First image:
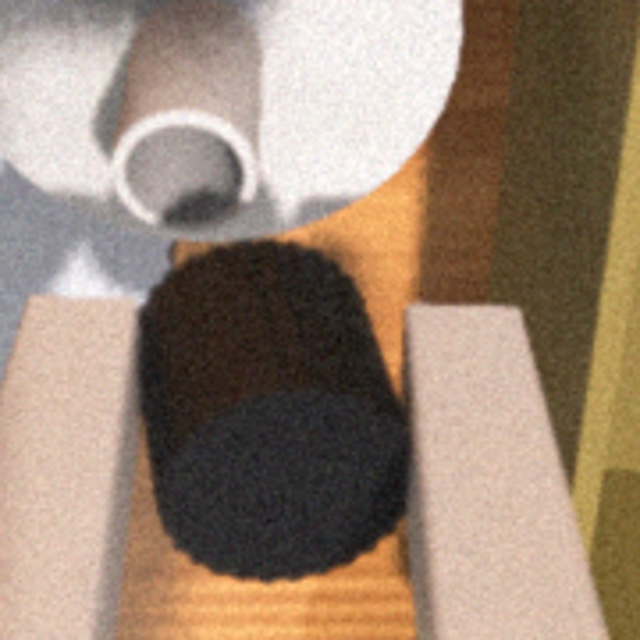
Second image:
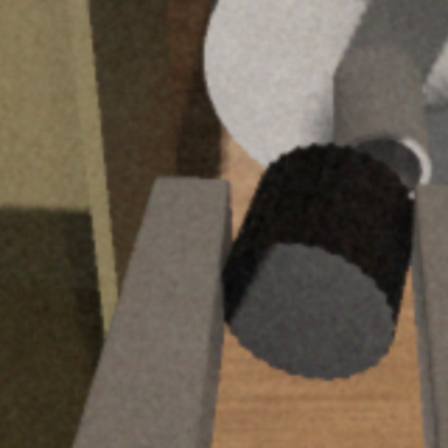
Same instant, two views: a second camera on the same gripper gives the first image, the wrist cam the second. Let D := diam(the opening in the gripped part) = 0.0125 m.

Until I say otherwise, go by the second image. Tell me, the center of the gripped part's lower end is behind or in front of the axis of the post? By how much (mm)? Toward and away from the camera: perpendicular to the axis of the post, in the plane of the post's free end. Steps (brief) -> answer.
The second image: leading end at (335, 209), post at (381, 171)
The first image: leading end at (249, 332), post at (184, 174)
Let g be the gap along the axis, d the offset away from the second image's camera, and s the offset to the right in the second image
s ≈ -5.2 mm
In the second image it looks 3.9 mm out along the axis: 0.63 g + 0.78 d + 0.02 s = 3.9
In the first image it looks 11.0 mm out along the axis: 0.58 g - 0.81 d + 0.12 s = 11.0
Solving: g = 12.8 mm, d = -5.2 mm
=> 5.2 mm in front
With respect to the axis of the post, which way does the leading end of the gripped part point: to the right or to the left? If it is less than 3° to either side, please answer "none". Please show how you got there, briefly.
Leading end at (335, 209)
10 mm back along its center line: (316, 273)
If it were straight, that would be at (335, 276)
The difference has a component of 19.1 px to the left
At about 10.15 px/mm, that's 19.1 / 10.15 = 1.9 mm
Its tail end leans asin(1.9 / 10) = 11° that way, so its leading end points to the right
=> Right
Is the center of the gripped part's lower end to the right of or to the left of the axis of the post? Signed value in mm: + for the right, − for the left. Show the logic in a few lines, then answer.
Leading end at (335, 209), post at (381, 171)
Gap along the axis ≈ 12.8 mm
Pushed straight on, it lands at (335, 136)
Its miss has a component of 44.6 px to the left
Scale that way ≈ 8.62 px/mm
Offset = 44.6 / 8.62 = 5.2 mm
=> -5.2
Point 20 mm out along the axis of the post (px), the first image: (167, 343)
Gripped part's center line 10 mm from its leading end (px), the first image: (273, 429)
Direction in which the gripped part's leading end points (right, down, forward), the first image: [-0.09, -0.50, 0.86]
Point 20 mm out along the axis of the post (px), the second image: (387, 294)
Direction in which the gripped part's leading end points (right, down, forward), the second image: [0.28, -0.48, 0.83]
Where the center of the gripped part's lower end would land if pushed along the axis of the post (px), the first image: (253, 226)
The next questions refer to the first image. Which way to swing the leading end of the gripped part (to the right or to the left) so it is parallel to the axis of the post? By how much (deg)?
11° right
